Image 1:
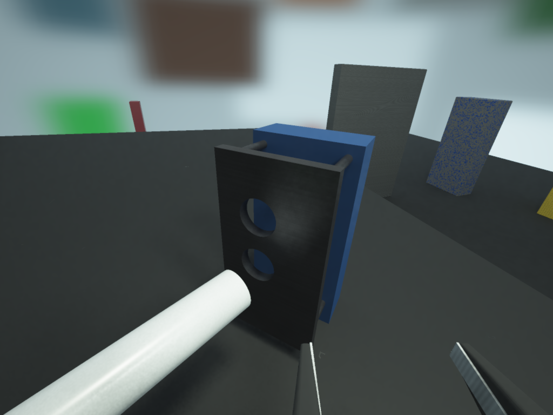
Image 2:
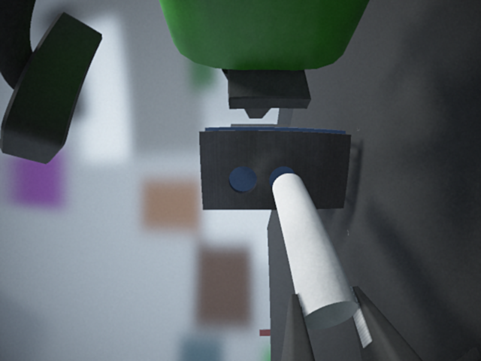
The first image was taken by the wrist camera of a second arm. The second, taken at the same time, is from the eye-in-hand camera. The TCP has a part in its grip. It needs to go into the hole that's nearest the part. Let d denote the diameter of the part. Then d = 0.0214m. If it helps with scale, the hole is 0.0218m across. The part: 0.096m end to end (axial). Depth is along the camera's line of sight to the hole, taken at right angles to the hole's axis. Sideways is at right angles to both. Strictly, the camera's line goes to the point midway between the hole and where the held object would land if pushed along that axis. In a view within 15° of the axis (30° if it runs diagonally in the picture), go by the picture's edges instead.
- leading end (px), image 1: (236, 288)
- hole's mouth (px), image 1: (257, 265)
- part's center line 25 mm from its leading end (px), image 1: (192, 321)
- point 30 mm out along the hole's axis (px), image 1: (223, 302)
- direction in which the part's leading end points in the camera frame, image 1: [0.65, -0.34, 0.68]
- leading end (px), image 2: (288, 187)
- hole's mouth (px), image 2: (283, 180)
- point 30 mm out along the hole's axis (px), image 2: (291, 192)
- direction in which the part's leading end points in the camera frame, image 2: [0.00, -0.47, 0.88]
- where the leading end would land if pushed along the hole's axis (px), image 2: (283, 180)
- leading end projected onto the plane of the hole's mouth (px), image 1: (257, 265)
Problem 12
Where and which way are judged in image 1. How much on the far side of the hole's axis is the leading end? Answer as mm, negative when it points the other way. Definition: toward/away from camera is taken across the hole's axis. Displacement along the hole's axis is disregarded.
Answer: 0
